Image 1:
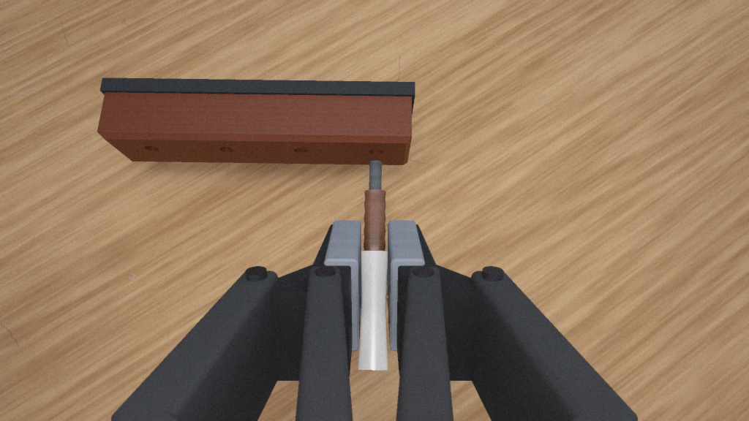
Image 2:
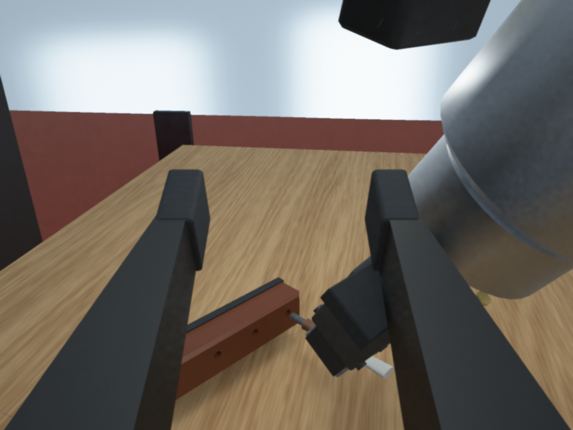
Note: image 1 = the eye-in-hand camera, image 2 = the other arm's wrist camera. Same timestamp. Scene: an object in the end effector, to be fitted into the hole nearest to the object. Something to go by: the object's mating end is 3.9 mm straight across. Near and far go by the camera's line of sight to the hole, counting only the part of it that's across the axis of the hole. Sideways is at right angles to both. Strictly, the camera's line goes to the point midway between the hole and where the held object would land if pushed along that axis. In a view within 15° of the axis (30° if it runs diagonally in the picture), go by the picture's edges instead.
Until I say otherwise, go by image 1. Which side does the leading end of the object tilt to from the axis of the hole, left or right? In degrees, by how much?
0°
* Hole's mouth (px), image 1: (375, 151)
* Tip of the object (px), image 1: (375, 162)
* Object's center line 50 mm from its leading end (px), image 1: (373, 325)
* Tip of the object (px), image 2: (292, 316)
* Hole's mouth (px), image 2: (287, 313)
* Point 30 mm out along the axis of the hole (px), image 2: (329, 337)
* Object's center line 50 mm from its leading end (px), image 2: (367, 360)
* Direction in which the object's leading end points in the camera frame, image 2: [-0.70, -0.28, 0.66]
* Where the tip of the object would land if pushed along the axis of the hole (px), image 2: (287, 313)
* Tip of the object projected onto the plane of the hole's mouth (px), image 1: (375, 151)
